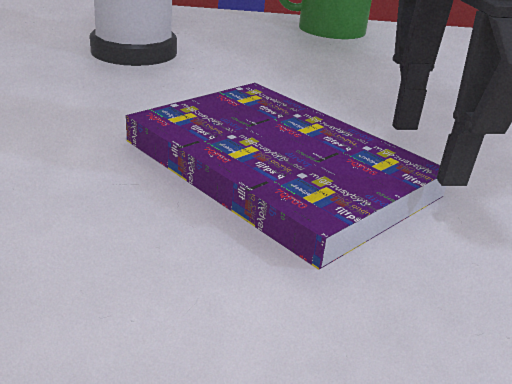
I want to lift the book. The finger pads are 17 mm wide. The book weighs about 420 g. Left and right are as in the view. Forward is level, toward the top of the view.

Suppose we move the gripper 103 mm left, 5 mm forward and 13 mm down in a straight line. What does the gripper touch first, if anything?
The book
